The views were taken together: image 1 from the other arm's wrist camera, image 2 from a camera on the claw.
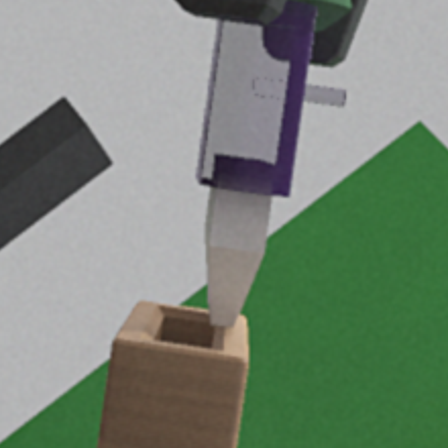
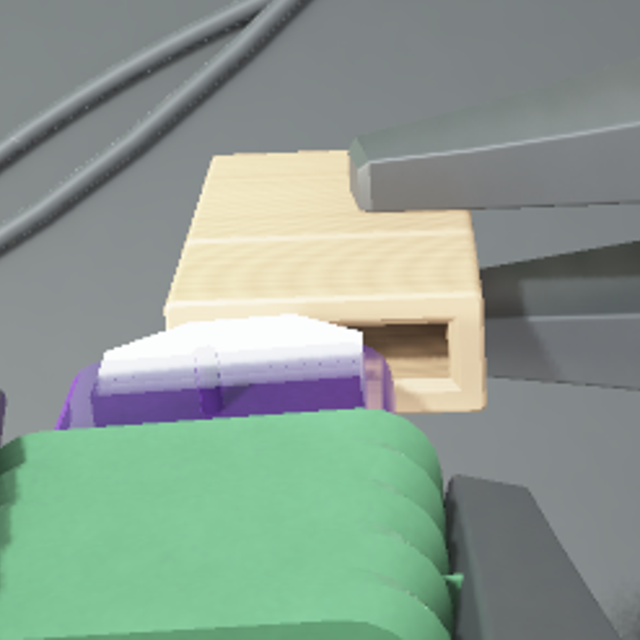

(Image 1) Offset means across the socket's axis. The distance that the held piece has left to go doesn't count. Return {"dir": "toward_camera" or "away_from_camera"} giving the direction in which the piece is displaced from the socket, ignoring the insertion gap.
{"dir": "away_from_camera"}
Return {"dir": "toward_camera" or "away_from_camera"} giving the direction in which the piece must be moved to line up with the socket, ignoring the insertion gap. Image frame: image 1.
{"dir": "toward_camera"}
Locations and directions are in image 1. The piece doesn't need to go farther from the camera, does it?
No, it doesn't.
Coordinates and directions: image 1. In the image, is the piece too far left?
No
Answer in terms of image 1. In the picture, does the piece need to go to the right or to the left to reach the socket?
It needs to go to the left.
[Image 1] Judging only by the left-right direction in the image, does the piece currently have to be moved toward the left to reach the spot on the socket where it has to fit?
Yes
